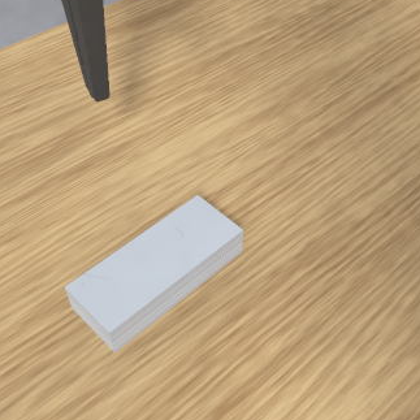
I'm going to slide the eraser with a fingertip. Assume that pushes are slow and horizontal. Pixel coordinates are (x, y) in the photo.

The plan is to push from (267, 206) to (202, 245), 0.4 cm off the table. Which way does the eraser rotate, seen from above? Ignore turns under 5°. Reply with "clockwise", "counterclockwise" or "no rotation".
no rotation
